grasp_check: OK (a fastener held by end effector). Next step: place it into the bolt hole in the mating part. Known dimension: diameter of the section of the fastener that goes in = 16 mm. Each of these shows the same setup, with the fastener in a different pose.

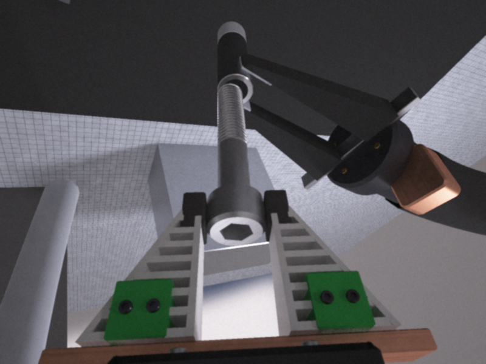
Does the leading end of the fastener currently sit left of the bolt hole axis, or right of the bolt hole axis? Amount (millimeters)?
3.5 mm left
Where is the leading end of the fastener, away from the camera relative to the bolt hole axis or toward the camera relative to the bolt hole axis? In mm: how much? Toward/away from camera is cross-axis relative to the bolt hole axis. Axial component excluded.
2.0 mm away
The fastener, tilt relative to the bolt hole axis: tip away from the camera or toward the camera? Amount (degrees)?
0 degrees
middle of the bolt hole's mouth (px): [235, 90]

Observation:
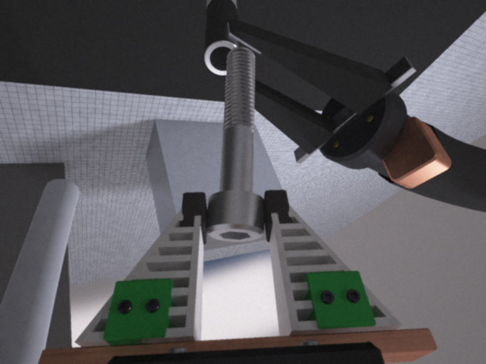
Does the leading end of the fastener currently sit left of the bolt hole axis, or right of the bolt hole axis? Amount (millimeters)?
10.7 mm right
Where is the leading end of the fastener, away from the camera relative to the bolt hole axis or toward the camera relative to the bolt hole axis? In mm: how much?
7.8 mm toward
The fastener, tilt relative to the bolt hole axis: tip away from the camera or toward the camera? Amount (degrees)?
13 degrees toward
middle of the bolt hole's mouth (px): [222, 59]

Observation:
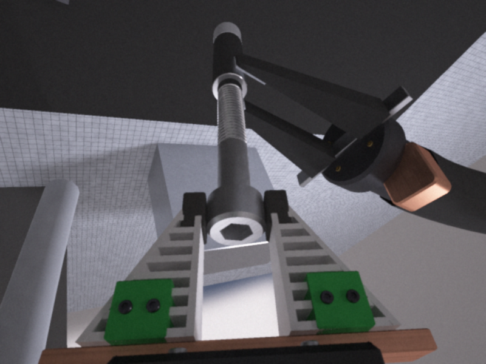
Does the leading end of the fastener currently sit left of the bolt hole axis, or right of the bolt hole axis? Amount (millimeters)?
0.0 mm
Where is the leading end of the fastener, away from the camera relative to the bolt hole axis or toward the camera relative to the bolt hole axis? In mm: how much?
0.0 mm
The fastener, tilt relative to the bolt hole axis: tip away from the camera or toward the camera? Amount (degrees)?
0 degrees
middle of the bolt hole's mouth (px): [229, 89]

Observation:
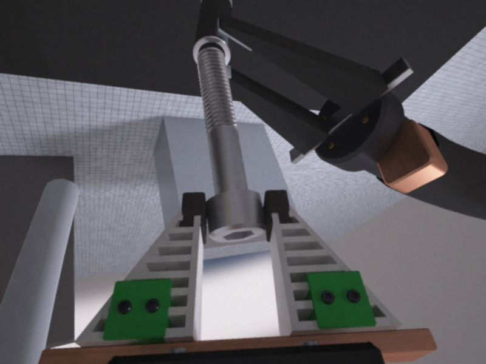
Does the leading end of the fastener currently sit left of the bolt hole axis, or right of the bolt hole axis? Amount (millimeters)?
0.5 mm left
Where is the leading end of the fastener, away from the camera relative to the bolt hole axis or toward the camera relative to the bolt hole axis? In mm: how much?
5.6 mm toward
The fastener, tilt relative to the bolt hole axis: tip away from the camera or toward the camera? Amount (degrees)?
11 degrees toward
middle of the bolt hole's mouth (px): [211, 55]

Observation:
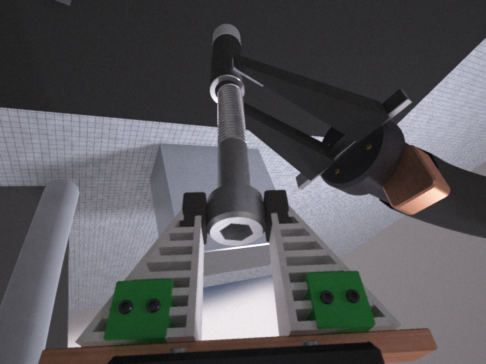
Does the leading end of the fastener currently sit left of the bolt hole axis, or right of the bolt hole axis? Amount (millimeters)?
1.7 mm right
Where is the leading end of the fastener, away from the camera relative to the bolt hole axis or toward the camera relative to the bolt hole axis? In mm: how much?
0.8 mm toward
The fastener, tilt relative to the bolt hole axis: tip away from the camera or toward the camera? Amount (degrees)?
0 degrees
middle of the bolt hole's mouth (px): [227, 91]
